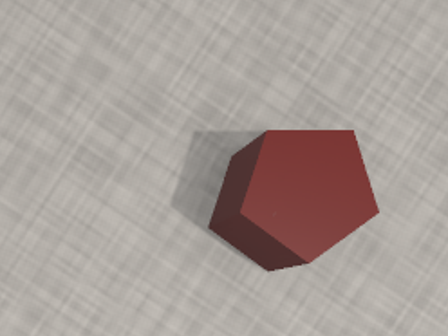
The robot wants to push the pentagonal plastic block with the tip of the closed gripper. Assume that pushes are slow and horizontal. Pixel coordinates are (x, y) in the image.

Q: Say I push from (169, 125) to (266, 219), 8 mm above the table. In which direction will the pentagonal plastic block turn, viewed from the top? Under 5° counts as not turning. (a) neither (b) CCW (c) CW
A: b
